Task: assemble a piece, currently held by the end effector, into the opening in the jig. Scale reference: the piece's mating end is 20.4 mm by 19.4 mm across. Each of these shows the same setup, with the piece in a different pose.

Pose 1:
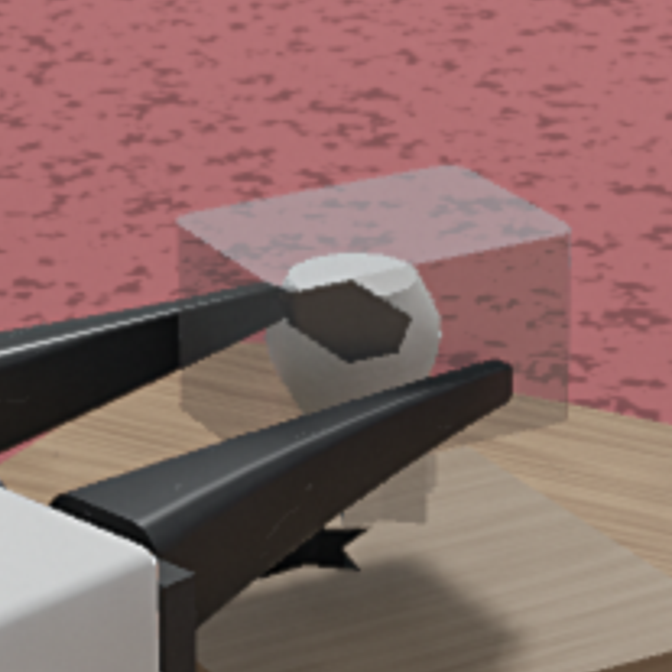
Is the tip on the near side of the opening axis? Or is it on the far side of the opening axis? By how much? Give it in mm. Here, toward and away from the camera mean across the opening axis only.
7.7 mm to the near side
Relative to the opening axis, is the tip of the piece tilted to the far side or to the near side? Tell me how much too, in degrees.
0°
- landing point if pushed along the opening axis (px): [374, 567]

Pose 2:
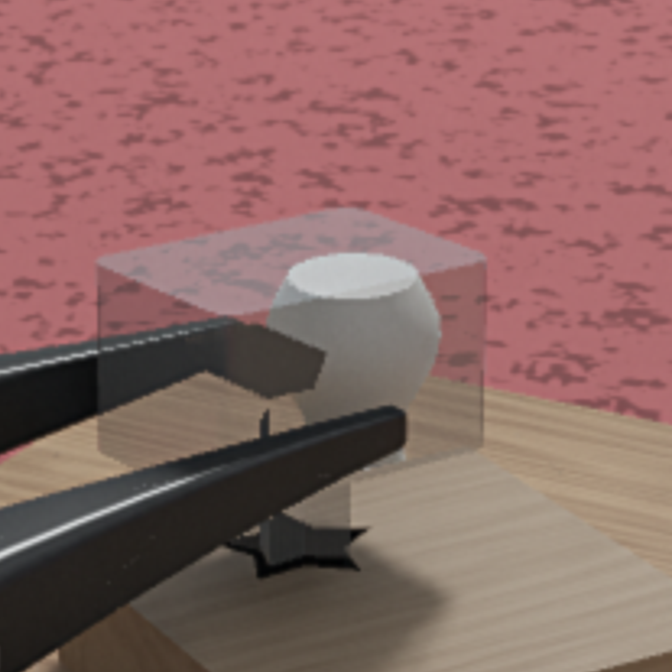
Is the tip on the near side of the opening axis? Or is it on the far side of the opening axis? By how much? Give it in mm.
5.6 mm to the near side
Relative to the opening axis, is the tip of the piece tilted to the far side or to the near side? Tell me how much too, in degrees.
4° to the near side
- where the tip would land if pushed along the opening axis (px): [291, 561]

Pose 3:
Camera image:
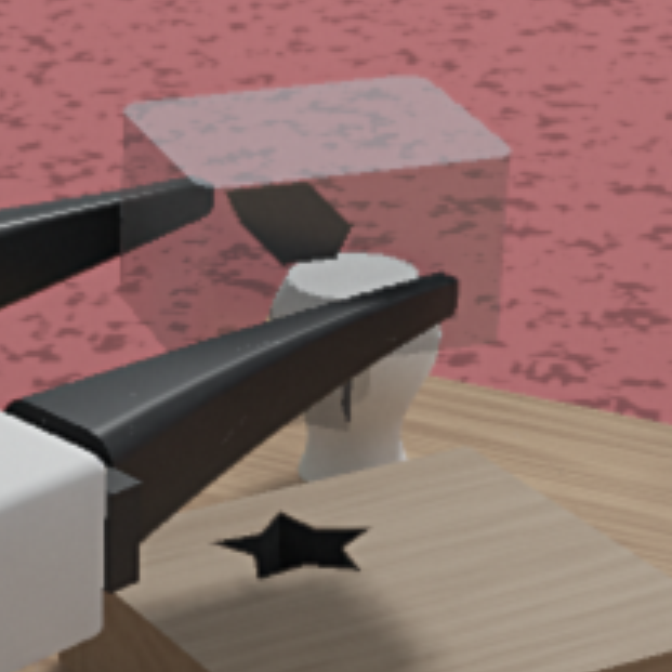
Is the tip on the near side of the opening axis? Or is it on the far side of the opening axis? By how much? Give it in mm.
0.3 mm to the near side
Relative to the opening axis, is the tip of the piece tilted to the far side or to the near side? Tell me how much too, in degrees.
2° to the far side
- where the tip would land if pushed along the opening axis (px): [304, 546]

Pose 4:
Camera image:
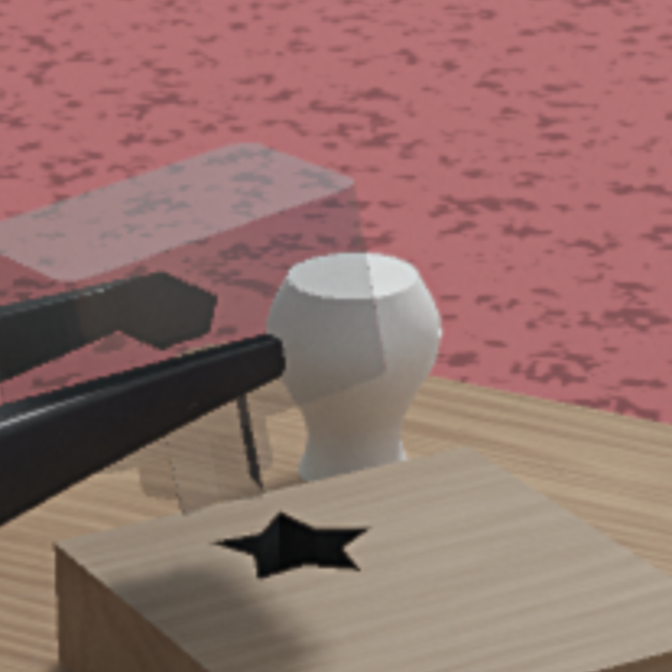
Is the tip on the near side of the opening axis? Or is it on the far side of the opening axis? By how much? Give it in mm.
7.1 mm to the near side
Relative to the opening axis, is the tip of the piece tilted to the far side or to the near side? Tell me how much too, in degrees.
1° to the near side
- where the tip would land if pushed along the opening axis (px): [214, 567]

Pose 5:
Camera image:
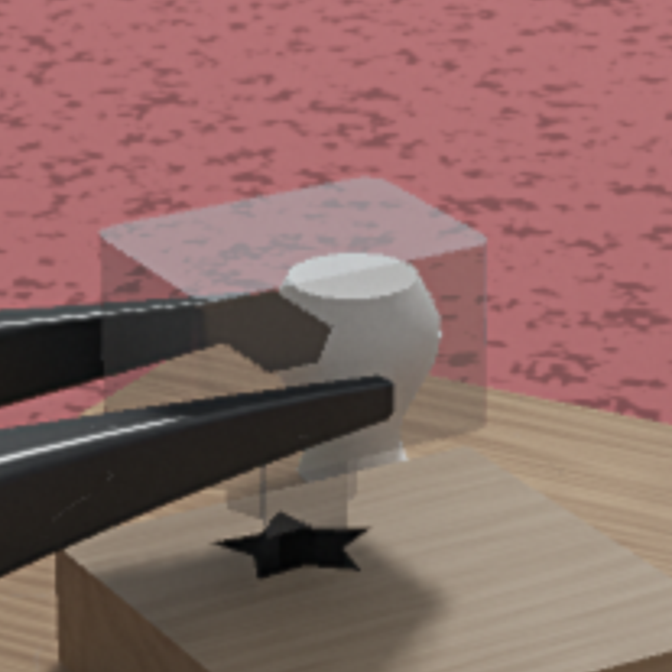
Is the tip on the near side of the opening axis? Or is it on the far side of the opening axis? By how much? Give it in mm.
0.0 mm
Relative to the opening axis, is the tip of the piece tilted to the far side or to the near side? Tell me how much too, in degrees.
0°
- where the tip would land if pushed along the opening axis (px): [295, 546]

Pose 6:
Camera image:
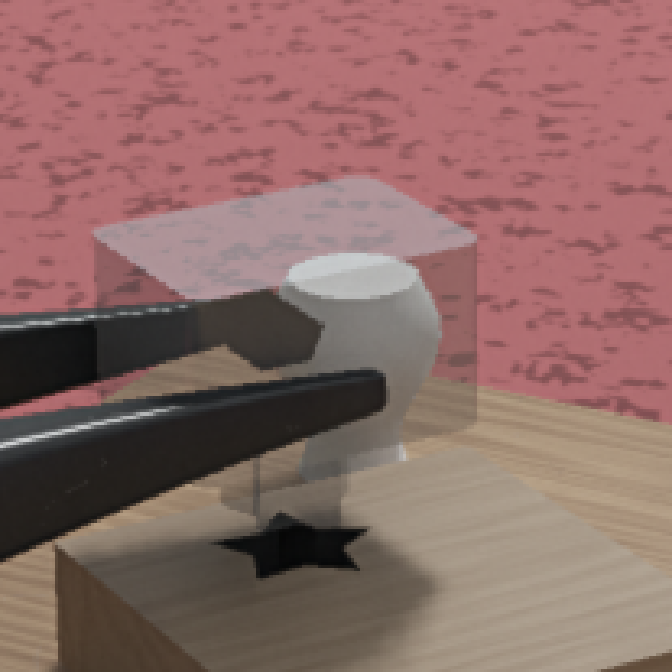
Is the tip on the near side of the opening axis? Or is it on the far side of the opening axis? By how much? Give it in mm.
4.8 mm to the far side
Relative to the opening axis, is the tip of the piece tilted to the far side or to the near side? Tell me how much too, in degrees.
0°
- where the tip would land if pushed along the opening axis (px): [289, 533]
